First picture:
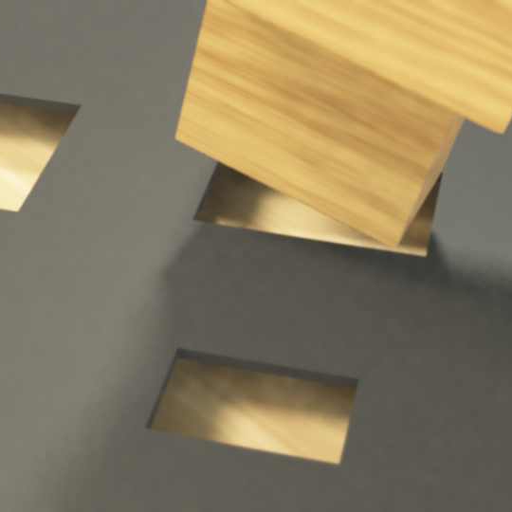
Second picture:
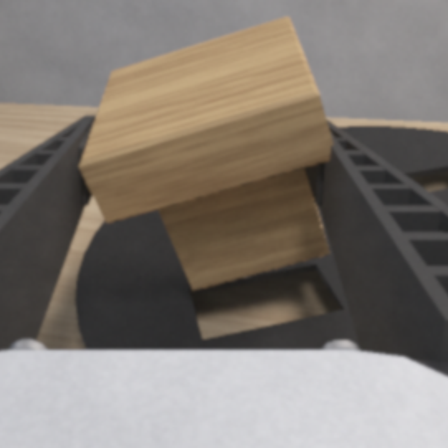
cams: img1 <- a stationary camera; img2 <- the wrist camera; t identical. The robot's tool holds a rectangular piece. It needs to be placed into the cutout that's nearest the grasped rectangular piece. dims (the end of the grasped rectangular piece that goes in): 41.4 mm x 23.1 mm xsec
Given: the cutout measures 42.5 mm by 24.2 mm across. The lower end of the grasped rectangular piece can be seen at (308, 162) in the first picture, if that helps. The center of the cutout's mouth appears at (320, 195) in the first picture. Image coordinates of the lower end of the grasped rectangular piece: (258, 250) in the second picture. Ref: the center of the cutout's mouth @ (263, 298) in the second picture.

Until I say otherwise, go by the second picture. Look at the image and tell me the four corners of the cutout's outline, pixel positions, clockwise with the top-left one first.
(188, 288), (316, 263), (344, 309), (202, 339)
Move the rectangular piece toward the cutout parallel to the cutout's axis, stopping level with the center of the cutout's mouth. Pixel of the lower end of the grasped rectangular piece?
(261, 284)
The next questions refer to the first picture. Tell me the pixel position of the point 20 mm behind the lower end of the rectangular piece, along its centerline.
(340, 71)
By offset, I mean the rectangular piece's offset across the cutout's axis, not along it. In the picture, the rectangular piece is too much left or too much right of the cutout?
Too much left
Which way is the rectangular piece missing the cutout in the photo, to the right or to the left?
It's missing it to the left.
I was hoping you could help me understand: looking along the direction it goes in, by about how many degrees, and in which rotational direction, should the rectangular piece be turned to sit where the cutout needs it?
12° counterclockwise
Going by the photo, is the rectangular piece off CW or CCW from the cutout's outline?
It's off 12° CW.
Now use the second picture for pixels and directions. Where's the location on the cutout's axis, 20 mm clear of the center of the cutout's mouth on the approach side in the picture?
(260, 243)
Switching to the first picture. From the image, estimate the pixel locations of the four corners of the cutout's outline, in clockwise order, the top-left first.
(226, 140), (442, 172), (425, 256), (192, 219)
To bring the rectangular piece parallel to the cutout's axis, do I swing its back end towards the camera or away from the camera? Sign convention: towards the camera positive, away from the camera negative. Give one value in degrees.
-1
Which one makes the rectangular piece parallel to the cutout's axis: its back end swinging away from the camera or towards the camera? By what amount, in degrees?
1 degree away
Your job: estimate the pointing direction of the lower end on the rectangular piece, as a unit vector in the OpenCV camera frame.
[-0.25, 0.69, 0.68]
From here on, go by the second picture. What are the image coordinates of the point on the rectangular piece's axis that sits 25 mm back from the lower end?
(234, 184)
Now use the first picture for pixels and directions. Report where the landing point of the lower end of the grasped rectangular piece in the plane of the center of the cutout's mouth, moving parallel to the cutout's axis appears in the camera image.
(307, 218)
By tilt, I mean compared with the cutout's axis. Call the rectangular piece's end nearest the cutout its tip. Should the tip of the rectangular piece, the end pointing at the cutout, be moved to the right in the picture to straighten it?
Yes
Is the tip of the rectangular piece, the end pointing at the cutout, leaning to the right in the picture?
No
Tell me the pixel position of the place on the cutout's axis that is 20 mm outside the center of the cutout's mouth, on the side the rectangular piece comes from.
(323, 106)
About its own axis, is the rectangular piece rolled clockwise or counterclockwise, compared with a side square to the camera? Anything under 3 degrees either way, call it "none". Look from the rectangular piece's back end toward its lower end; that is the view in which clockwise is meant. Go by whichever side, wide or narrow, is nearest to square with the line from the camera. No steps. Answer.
clockwise
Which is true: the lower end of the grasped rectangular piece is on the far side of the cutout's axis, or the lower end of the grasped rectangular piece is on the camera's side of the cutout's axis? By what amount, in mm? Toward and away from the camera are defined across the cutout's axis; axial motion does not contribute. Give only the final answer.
6.6 mm to the camera's side
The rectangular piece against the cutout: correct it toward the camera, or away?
away
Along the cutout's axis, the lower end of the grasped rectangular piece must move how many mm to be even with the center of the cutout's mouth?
12.7 mm
